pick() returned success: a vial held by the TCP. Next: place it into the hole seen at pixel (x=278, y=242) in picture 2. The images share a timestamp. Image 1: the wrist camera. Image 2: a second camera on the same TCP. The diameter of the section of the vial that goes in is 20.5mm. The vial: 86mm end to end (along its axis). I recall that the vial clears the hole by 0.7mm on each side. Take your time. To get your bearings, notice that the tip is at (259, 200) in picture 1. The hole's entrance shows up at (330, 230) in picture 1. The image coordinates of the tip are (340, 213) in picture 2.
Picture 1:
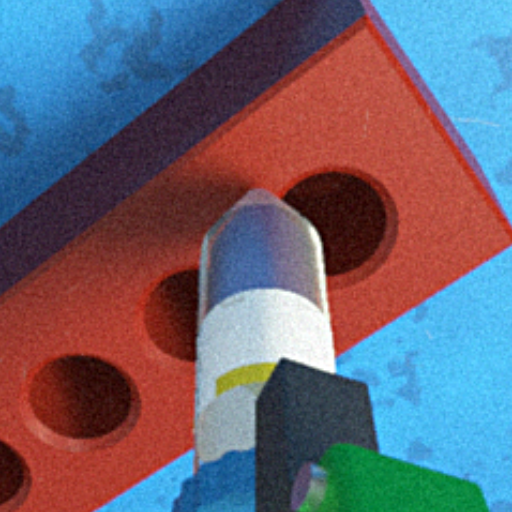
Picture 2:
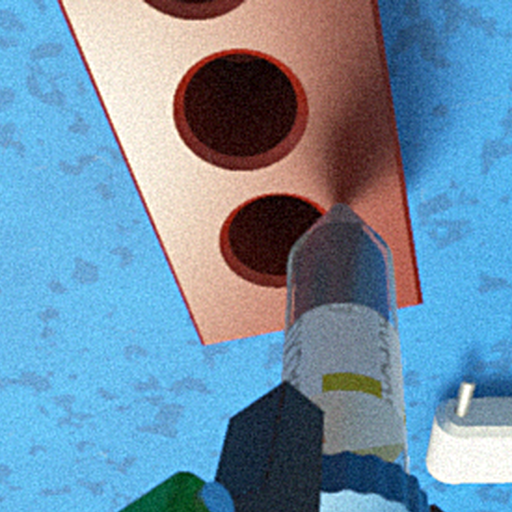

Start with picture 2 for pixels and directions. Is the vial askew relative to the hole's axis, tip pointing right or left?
Right
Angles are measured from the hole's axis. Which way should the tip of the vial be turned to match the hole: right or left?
Left
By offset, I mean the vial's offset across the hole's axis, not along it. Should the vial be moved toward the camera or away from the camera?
away from the camera
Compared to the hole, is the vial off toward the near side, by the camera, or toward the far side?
Toward the near side, 8.1 mm.
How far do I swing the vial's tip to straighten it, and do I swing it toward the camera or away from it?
4.6°, toward the camera
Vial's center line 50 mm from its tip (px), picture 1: (265, 375)
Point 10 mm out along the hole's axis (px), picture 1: (336, 255)
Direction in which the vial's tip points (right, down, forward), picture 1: [0.03, -0.68, 0.73]
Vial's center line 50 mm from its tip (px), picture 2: (341, 378)
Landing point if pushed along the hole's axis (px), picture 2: (339, 206)
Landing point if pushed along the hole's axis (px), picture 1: (258, 194)
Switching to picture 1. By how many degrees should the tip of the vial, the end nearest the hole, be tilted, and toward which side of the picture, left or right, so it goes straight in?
3.3° to the left
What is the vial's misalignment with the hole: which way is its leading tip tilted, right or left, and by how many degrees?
Right, 3.3 degrees
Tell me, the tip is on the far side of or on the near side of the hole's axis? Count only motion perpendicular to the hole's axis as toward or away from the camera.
Near side
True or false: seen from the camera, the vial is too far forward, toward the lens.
True
